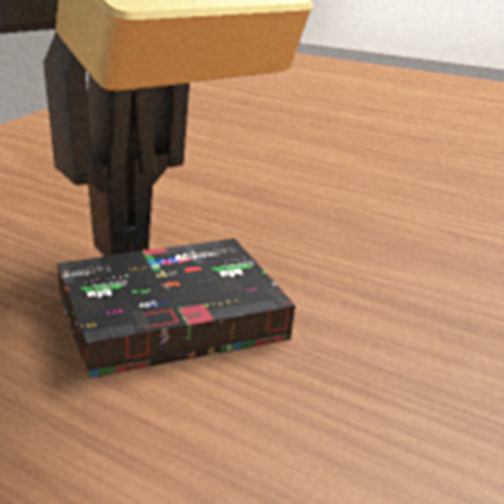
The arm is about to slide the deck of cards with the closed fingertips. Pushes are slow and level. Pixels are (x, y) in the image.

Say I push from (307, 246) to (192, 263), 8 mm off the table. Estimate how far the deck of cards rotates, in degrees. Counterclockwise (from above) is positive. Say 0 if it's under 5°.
20
